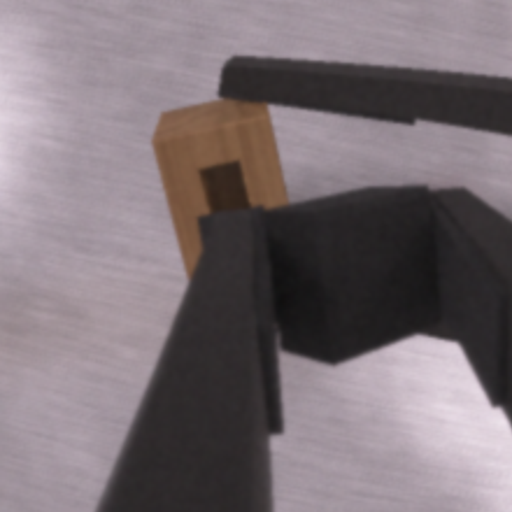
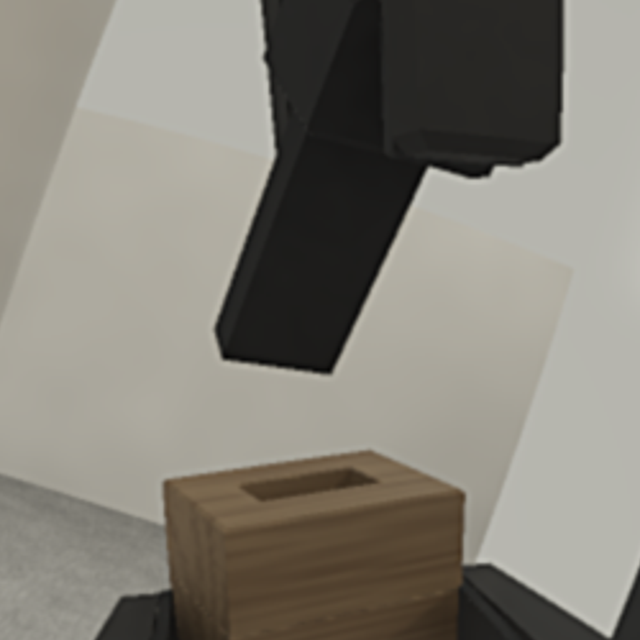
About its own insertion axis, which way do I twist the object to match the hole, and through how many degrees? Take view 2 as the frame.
Counterclockwise, through 7 degrees.
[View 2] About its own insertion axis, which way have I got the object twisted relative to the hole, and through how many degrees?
Clockwise, through 7 degrees.
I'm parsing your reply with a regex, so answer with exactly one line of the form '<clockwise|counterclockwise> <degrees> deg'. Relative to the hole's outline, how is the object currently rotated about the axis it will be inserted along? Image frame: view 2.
clockwise 7 deg
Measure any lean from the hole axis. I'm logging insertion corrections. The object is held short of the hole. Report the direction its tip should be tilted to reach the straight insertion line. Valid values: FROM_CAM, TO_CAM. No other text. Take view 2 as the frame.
TO_CAM
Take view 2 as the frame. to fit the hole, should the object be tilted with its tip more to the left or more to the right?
right
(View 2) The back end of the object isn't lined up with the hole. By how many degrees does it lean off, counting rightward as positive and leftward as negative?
+21°
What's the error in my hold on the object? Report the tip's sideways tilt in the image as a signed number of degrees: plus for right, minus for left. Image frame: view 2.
-21°
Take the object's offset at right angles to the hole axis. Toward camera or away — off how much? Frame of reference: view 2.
1.1 mm away from the camera.
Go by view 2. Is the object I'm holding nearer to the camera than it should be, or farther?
It's farther than it should be.
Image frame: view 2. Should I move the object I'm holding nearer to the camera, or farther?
I should move it nearer.
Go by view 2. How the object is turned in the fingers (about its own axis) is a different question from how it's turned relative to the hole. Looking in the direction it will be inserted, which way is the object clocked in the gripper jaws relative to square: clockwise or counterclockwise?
Counterclockwise
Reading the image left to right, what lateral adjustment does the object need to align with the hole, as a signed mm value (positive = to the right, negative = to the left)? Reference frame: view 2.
+3.5 mm
